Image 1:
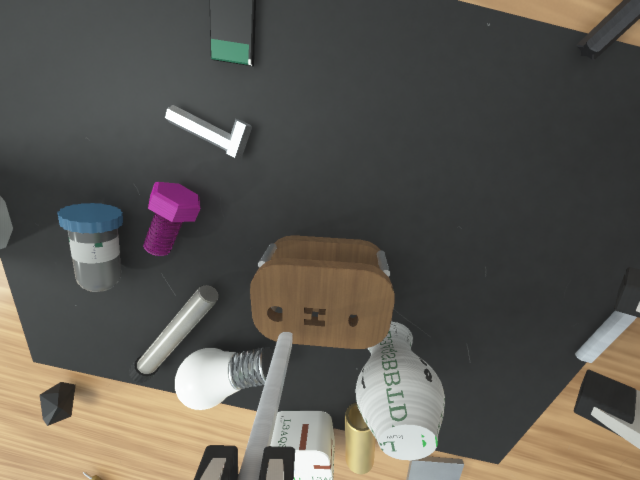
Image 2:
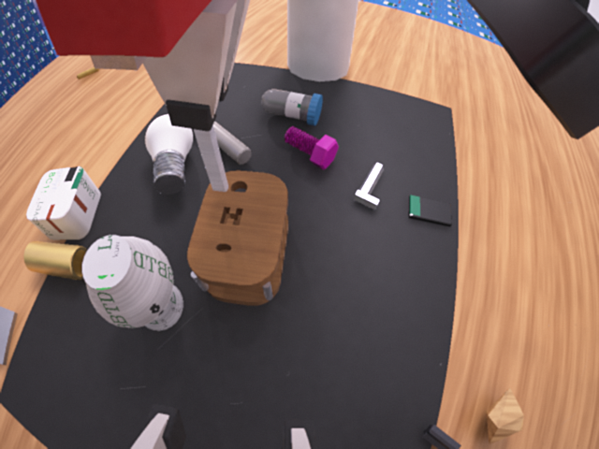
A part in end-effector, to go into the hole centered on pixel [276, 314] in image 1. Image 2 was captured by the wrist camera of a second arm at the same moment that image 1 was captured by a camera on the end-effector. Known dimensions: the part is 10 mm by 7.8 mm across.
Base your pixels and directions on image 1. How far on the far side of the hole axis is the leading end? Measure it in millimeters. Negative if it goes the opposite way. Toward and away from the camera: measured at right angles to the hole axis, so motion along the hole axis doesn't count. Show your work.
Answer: Image 1: leading end at (287, 338), hole at (276, 314)
Image 2: leading end at (220, 187), hole at (239, 187)
Let g be the gap along the axis, d the offset away from image 1's camera, and s the offset to the right in image 1
s ≈ 9.9 mm
In image 1 it looks 10.4 mm out along the axis: 0.65 g + 0.76 d - 0.03 s = 10.4
In image 2 it looks -11.2 mm across the axis (right is positive): -0.79 d - 0.61 s = -11.2
Solving: g = 8.8 mm, d = 6.5 mm
Final answer: +6.5
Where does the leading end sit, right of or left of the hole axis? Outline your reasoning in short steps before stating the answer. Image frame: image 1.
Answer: Leading end at (287, 338), hole at (276, 314)
Gap along the axis ≈ 9.0 mm
Pushed straight in, it lands at (290, 327)
Its miss has a component of 17.2 px right
Scale that way ≈ 1.74 px/mm
Offset = 17.2 / 1.74 = 9.9 mm
Final answer: Right
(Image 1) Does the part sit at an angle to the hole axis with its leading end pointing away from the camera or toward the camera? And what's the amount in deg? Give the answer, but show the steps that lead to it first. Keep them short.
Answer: Leading end at (287, 338)
50 mm back along its center line: (264, 429)
If it were straight, that would be at (262, 430)
The difference has a component of 1.1 px toward the camera
At about 1.59 px/mm, that's 1.1 / 1.59 = 0.7 mm
Its rear end leans asin(0.7 / 50) = 1° that way, so its leading end points away from the camera
Final answer: 1 degree away
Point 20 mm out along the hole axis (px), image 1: (267, 339)
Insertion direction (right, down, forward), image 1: [0.08, -0.41, 0.91]
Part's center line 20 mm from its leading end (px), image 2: (214, 166)
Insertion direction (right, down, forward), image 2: [-0.02, 0.51, 0.86]
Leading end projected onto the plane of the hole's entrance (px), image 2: (223, 196)
